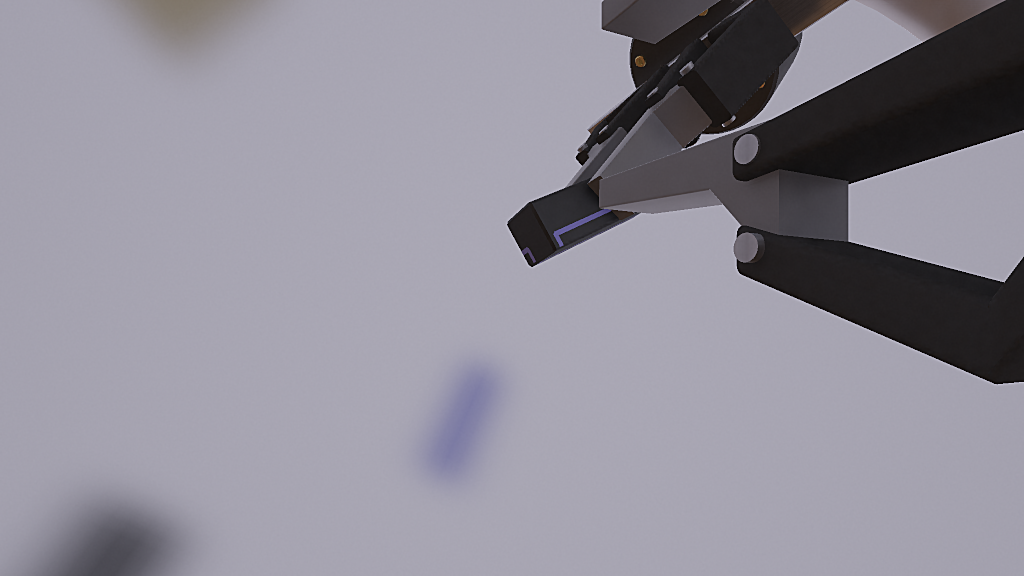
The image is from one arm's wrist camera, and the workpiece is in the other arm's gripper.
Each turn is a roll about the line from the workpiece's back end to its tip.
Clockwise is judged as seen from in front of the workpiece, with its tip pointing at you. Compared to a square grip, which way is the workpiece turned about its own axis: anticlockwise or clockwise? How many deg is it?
5 degrees anticlockwise
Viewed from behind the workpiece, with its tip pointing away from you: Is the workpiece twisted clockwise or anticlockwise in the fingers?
clockwise
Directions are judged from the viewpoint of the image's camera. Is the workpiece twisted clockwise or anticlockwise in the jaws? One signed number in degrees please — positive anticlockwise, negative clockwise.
5
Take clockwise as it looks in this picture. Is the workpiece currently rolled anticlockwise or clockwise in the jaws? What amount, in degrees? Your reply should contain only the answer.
5 degrees anticlockwise
